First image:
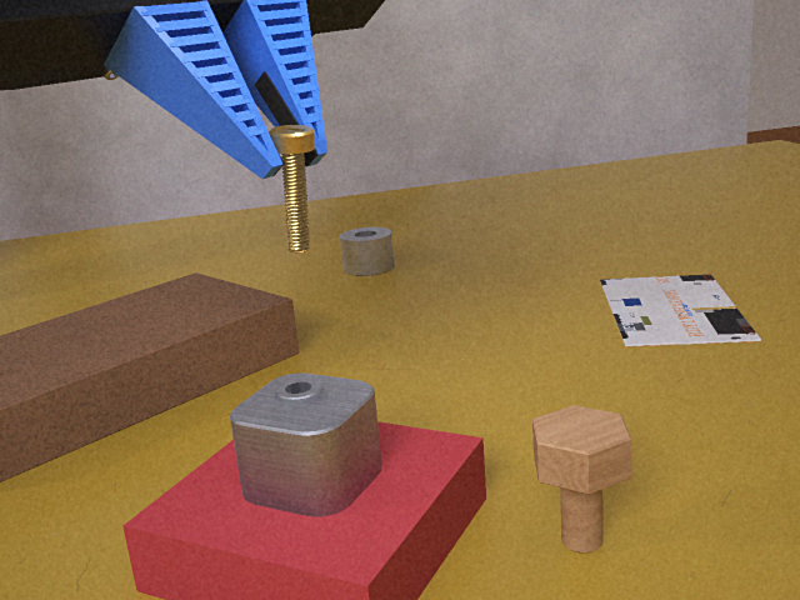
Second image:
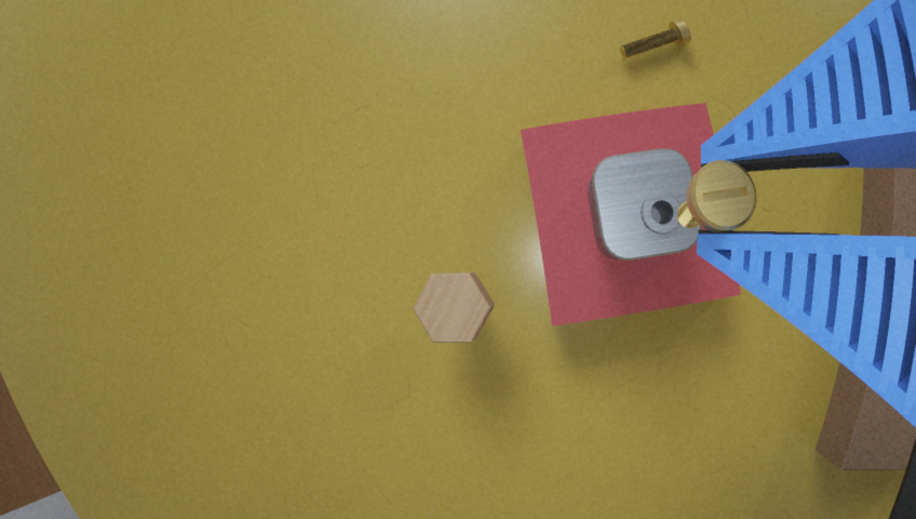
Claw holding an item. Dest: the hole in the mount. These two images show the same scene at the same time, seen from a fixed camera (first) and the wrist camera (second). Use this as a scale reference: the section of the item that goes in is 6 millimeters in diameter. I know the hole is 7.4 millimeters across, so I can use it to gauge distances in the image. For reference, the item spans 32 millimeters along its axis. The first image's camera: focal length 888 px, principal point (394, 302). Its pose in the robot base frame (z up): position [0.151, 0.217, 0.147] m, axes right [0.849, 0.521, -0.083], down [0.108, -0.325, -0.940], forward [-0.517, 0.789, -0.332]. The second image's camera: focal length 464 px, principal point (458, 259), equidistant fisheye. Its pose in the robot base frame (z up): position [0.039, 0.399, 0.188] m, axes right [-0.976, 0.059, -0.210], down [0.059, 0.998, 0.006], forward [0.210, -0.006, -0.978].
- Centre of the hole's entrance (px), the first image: (298, 387)
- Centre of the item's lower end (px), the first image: (299, 249)
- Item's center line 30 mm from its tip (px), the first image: (291, 135)
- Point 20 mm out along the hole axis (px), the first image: (289, 319)
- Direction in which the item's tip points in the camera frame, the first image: [0.02, 0.92, 0.40]
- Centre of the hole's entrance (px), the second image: (662, 212)
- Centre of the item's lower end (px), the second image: (689, 215)
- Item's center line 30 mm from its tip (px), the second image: (723, 195)
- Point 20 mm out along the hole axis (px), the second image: (678, 205)
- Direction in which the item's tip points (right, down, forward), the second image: [0.30, 0.02, 0.95]
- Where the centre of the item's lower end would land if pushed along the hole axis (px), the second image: (654, 226)
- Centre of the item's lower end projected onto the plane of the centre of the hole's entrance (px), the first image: (315, 383)

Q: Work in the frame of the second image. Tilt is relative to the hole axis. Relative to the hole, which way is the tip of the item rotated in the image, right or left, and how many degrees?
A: Right, 5 degrees

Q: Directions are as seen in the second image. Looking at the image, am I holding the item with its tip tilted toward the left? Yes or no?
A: No

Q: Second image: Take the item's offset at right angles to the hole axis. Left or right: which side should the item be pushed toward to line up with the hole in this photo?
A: right

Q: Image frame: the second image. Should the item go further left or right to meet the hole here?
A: right

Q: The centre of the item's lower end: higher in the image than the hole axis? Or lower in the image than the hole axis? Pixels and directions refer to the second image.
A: Lower

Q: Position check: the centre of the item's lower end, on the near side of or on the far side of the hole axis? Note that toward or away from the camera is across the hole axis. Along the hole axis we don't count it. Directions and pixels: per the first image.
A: Far side

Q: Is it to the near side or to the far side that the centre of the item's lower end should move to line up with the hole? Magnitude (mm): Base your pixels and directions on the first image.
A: Near side, 1.4 mm
